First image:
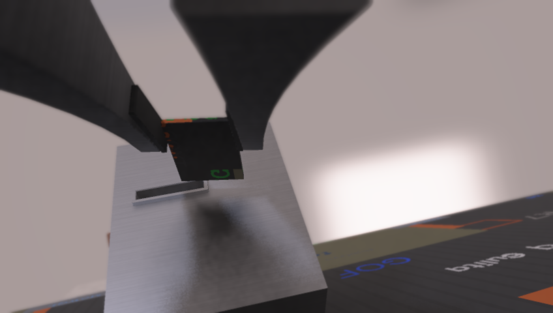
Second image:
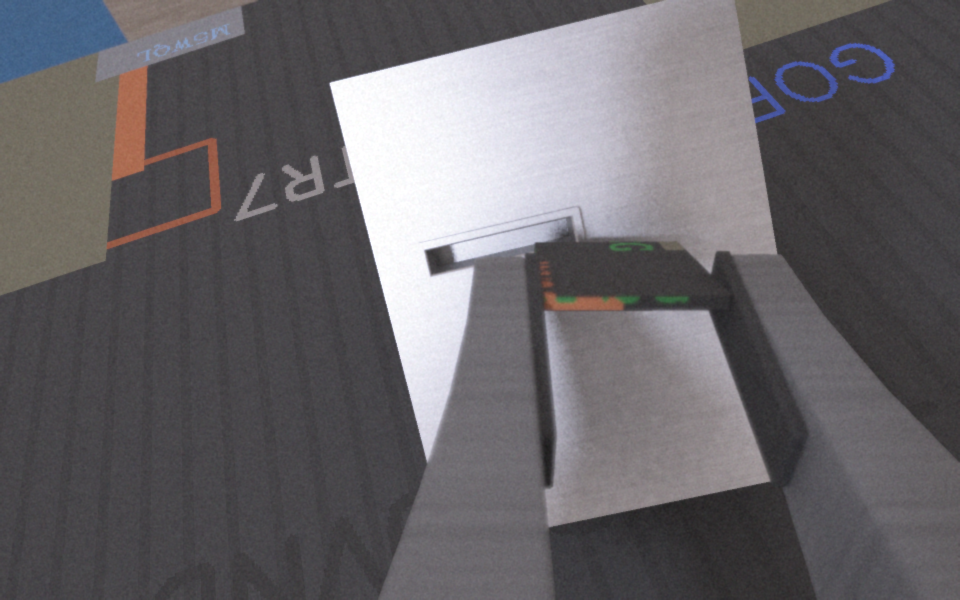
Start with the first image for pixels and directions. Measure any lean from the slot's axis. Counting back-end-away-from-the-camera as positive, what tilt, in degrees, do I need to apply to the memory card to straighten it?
7 degrees
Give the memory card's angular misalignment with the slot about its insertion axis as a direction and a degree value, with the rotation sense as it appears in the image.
clockwise 12 deg
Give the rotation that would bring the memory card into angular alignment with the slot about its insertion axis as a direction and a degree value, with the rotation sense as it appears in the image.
anticlockwise 12 deg
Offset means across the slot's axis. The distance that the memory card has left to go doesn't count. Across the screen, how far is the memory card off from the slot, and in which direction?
16.9 mm to the right
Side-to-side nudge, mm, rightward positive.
-16.9 mm
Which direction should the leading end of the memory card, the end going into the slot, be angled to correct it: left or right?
left
